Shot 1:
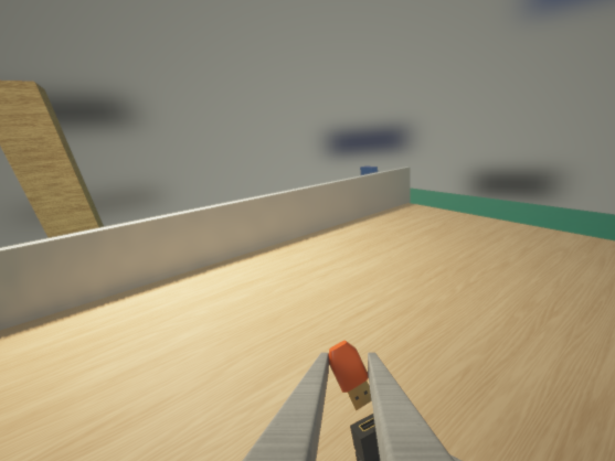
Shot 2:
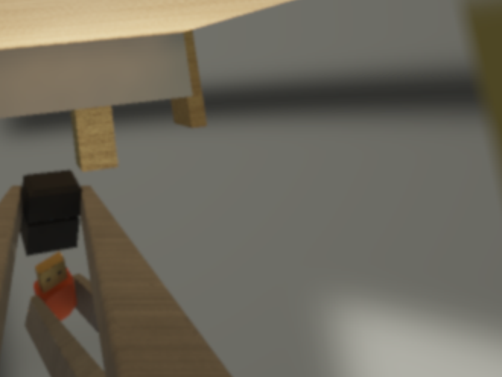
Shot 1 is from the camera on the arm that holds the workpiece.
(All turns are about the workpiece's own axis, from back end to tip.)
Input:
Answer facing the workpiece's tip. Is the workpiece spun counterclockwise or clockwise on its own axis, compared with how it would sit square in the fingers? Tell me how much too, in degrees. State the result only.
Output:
clockwise, 12.1 degrees

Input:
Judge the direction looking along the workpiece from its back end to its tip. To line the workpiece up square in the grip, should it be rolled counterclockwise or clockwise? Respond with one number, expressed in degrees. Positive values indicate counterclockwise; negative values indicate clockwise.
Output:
-12.1

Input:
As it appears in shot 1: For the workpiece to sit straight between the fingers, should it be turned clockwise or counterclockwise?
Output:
clockwise

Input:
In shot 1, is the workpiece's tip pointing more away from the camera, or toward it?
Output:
away

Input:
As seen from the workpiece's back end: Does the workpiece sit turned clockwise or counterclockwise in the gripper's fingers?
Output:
counterclockwise
